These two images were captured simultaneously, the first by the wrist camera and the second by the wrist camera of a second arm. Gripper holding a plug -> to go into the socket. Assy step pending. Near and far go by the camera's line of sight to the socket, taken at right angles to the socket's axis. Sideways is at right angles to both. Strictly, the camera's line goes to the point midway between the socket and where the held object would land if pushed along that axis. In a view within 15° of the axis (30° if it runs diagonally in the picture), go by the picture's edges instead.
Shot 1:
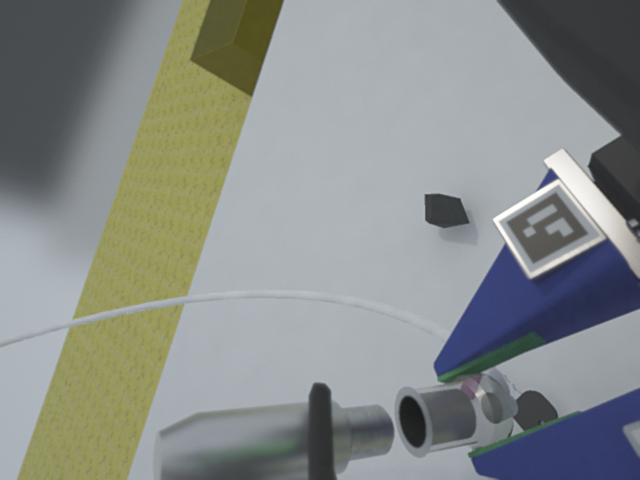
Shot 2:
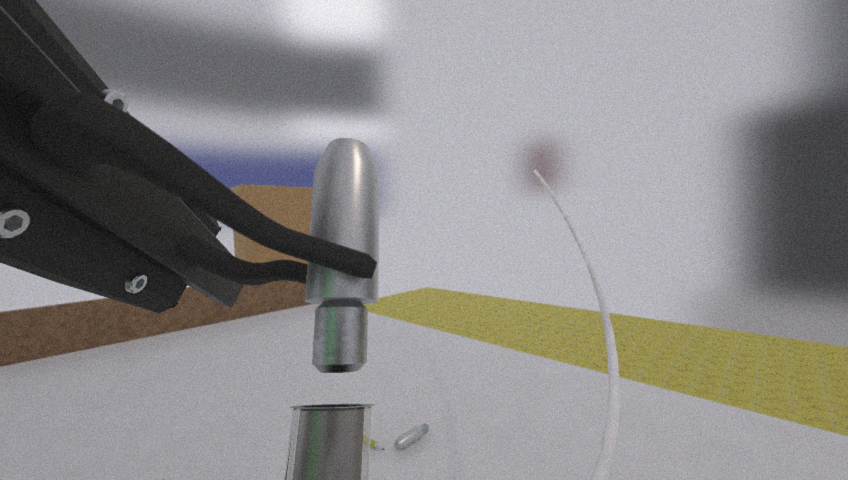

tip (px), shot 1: (384, 428)
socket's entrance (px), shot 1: (412, 421)
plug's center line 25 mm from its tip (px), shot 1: (286, 442)
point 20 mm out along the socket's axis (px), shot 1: (334, 434)
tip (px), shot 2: (339, 371)
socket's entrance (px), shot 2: (333, 406)
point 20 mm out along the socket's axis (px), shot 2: (341, 301)
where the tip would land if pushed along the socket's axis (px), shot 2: (336, 405)
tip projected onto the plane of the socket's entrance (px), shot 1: (407, 424)

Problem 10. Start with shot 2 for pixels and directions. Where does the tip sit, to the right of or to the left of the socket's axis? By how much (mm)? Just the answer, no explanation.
1 mm right

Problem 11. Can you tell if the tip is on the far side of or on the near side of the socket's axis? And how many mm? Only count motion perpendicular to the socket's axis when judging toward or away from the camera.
2 mm to the far side

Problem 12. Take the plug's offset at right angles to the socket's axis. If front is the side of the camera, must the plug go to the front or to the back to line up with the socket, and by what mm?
To the front, 2 mm.

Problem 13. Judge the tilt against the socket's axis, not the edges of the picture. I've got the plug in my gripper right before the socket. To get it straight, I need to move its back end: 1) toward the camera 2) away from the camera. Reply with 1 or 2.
2

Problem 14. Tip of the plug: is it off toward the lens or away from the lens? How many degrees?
Away from the lens, 7°

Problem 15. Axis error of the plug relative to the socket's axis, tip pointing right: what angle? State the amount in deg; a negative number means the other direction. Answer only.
2

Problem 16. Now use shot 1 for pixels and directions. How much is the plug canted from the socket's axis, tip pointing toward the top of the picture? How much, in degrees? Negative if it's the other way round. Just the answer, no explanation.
-1

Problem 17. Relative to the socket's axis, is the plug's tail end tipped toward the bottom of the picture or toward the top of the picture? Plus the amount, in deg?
1° up
